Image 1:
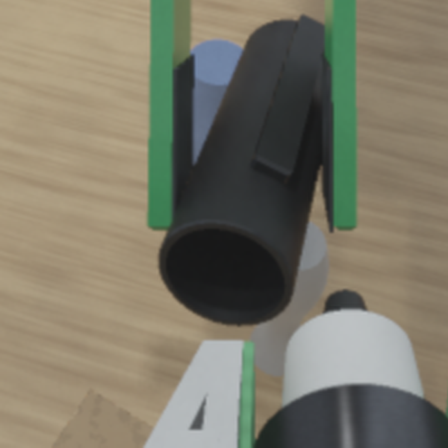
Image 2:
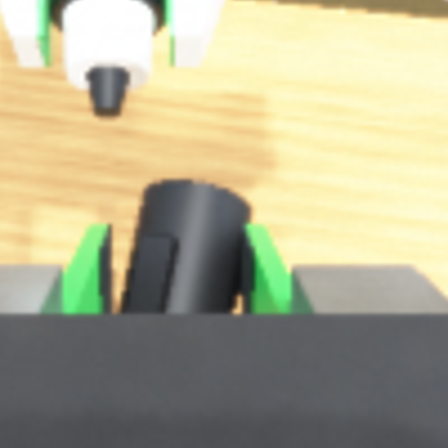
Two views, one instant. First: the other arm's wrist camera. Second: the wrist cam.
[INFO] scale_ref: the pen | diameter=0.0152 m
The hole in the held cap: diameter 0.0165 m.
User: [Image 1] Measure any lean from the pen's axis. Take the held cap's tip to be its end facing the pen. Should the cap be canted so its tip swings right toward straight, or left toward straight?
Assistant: Right

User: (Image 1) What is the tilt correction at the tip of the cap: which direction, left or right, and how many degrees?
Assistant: Right, 11°

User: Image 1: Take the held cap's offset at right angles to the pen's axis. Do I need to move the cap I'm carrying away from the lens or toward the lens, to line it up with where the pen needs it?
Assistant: I need to move it toward the lens.

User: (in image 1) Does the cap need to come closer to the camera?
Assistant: Yes.

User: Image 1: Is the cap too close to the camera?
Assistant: No.

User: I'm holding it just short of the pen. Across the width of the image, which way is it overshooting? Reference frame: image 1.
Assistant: To the left.

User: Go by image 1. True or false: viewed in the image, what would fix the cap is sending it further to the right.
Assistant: True

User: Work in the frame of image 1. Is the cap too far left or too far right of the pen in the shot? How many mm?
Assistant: Left, 15 mm
